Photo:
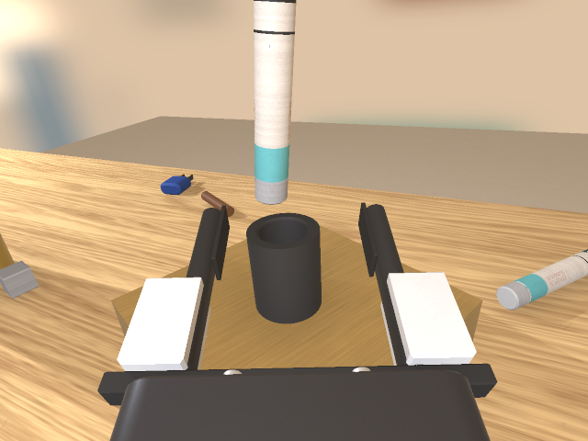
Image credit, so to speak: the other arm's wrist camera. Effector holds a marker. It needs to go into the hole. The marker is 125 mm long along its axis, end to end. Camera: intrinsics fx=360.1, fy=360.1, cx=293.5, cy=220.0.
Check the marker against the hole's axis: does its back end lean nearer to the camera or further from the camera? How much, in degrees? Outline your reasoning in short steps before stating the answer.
If it were straight, the marker would be seen about 66° from end-on
It's seen about 63° from end-on
Its back end leans 66 - 63 = 3° nearer to the camera, so its bottom points further from the camera
Final answer: 3 degrees nearer
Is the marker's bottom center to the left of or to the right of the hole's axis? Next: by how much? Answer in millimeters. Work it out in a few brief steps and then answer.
Bottom at [271, 197], hole at [283, 229]
Gap along the axis ≈ 9.4 mm
Pushed straight in, it lands at [272, 214]
Its miss has a component of 9.0 px to the left
Scale that way ≈ 2.02 px/mm
Offset = 9.0 / 2.02 = 4.5 mm
Final answer: 4.5 mm left
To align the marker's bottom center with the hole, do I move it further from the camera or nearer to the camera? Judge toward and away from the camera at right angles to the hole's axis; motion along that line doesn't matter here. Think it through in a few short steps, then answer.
Bottom at [271, 197], hole at [283, 229]
Gap along the axis ≈ 9.4 mm
Pushed straight in, it lands at [272, 214]
Its miss has a component of 15.6 px further from the camera
Scale that way ≈ 0.93 px/mm
Offset = 15.6 / 0.93 = 16.8 mm
Final answer: nearer
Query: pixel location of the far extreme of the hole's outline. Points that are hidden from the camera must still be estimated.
[281, 217]
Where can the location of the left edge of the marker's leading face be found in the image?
[256, 197]
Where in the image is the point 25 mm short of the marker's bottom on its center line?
[272, 150]
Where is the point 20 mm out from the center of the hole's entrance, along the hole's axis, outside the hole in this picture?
[279, 190]
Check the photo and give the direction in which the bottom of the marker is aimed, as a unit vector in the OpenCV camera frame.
[-0.05, 0.86, 0.51]
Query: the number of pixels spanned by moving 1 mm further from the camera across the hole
1.0
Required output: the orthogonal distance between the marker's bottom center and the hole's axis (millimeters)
17.3
